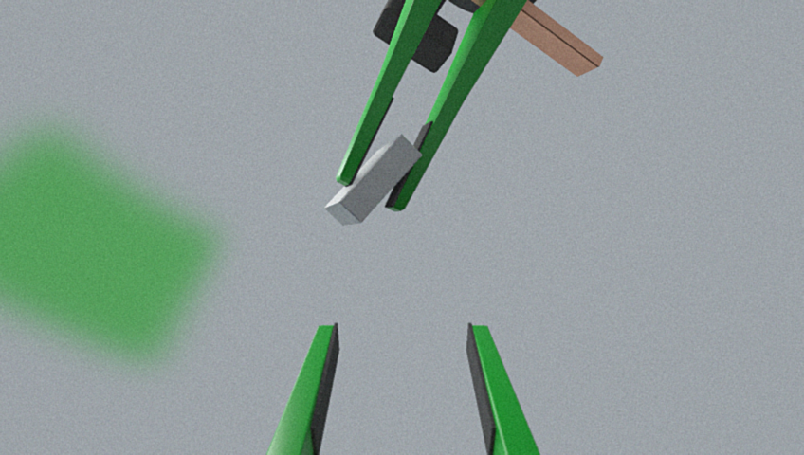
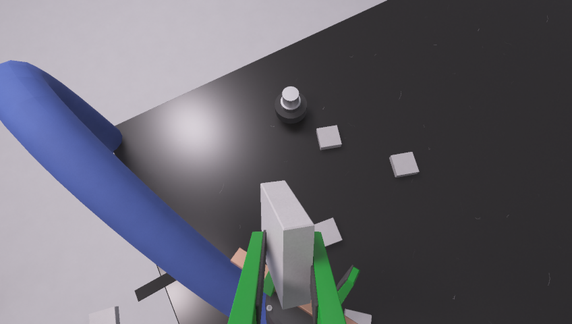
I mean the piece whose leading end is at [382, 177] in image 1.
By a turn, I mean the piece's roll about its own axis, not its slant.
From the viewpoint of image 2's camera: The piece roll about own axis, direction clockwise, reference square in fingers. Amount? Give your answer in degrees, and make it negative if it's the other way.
-16.6
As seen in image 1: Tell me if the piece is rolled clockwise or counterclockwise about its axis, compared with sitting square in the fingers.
Clockwise
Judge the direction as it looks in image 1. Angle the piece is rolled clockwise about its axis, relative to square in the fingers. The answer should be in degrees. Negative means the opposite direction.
16.6
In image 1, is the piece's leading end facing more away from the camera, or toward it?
Toward
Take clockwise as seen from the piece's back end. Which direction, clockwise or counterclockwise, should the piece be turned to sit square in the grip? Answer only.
Clockwise
